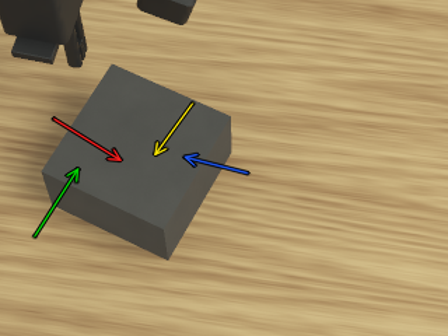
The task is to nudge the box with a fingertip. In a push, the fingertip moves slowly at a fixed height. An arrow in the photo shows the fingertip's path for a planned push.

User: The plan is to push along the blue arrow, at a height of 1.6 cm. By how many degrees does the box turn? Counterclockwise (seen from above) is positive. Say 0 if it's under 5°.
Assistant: 12
